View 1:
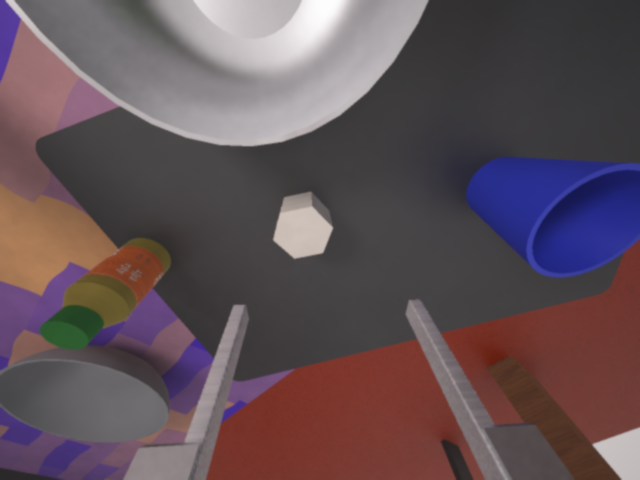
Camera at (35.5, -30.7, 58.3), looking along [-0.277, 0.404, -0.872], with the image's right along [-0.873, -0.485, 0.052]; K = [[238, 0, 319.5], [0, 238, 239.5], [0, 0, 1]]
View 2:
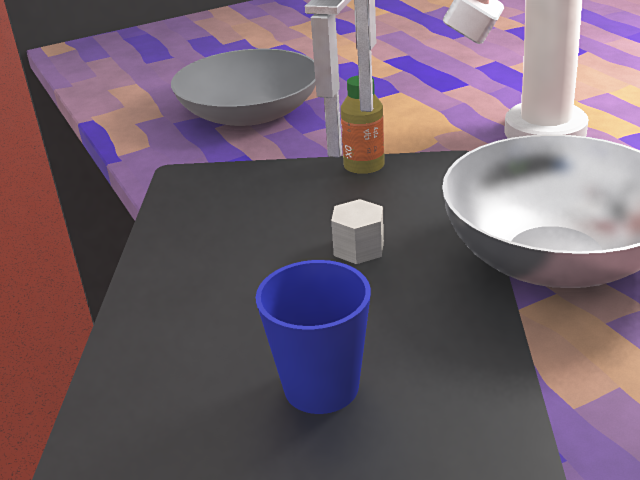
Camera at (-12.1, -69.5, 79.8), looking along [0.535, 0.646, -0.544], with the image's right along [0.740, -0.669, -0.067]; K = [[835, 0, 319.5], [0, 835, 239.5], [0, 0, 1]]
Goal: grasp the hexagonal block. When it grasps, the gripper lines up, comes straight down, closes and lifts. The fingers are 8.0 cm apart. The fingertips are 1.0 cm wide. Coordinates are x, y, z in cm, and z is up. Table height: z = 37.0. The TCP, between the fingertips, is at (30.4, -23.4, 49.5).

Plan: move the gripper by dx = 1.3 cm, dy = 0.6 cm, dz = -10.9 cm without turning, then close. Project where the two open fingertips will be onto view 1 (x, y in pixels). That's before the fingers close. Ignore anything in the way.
(258, 218) and (347, 217)

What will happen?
It's held firmly, and lifts cleanly.

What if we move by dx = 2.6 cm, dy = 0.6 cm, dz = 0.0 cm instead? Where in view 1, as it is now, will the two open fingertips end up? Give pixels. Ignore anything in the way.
(190, 300) and (357, 295)

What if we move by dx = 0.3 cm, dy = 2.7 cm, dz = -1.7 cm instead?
(233, 316) and (364, 312)

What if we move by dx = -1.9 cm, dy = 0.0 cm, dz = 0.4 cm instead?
(281, 327) and (436, 322)

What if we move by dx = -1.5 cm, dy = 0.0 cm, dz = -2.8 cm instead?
(281, 284) and (408, 281)
